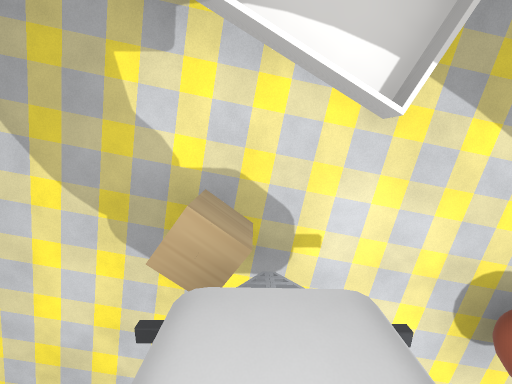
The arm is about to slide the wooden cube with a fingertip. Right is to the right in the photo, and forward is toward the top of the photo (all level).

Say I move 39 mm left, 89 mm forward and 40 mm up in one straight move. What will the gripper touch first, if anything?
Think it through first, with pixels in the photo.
Path of the gripper's tip: (268, 277) to (183, 147)
Height above the table: 14 mm to 54 mm
After 10 mm, a finger hits the wooden cube at (229, 277).
Answer: The wooden cube
